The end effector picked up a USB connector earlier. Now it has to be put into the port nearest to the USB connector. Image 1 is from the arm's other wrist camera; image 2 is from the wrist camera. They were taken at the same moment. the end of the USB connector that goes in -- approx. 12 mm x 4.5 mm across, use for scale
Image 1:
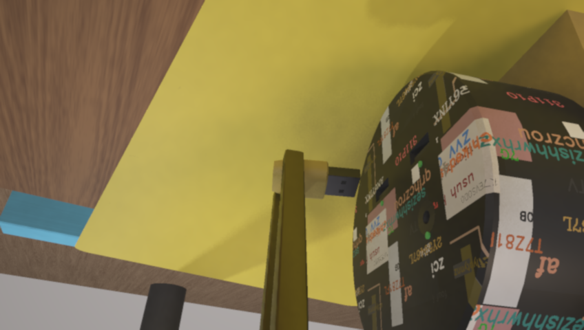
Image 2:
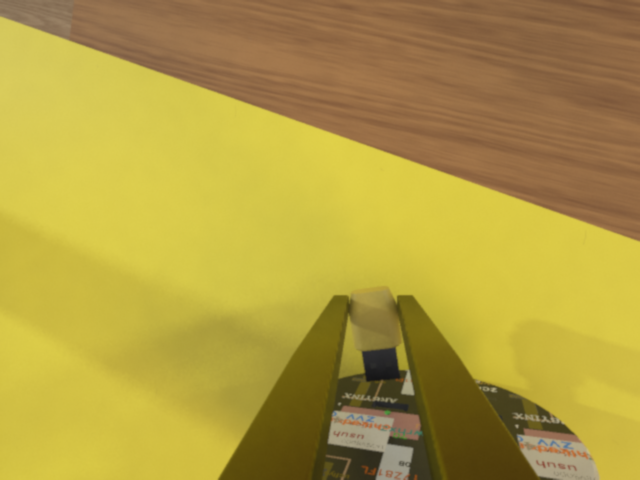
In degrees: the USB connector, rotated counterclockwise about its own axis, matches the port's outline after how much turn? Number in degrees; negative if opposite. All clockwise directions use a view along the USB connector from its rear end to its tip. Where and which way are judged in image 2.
-11
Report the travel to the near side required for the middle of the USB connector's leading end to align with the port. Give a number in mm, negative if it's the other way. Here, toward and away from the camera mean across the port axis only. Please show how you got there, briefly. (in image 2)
Image 2: tip at (383, 378), port at (390, 405)
Image 1: tip at (357, 183), port at (381, 190)
Let g be the gap along the axis, d the offset away from image 2's camera, and s the offset to the right in image 2
s ≈ -2.3 mm
In image 2 it looks 9.0 mm out along the axis: 0.88 g + 0.47 d = 9.0
In image 1 it looks -1.2 mm across the axis (down is positive): -0.79 d - 0.62 s = -1.2
Solving: g = 8.5 mm, d = 3.3 mm
So: 3.3
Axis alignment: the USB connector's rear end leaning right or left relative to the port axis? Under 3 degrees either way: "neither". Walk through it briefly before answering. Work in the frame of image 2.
Tip at (383, 378)
30 mm back along its center line: (370, 295)
If it were straight, that would be at (381, 294)
The difference has a component of 11.1 px left
At about 2.92 px/mm, that's 11.1 / 2.92 = 3.8 mm
Its rear end leans asin(3.8 / 30) = 7° that way, so its tip points right
So: Left
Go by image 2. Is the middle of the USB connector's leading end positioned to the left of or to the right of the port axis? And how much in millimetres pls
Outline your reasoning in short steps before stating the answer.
Tip at (383, 378), port at (390, 405)
Gap along the axis ≈ 8.5 mm
Pushed straight in, it lands at (383, 400)
Its miss has a component of 6.5 px left
Scale that way ≈ 2.89 px/mm
Offset = 6.5 / 2.89 = 2.2 mm
So: Left, 2.2 mm
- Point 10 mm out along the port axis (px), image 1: (356, 186)
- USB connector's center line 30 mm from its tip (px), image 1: (278, 176)
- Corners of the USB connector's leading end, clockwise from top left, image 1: (360, 168), (360, 178), (354, 197), (354, 188)
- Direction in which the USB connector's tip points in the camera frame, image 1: [1.00, 0.09, 0.01]
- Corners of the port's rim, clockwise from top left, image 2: (373, 400), (409, 404), (407, 411), (370, 407)
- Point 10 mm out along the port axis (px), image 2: (389, 378)
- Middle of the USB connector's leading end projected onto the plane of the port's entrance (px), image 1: (378, 186)
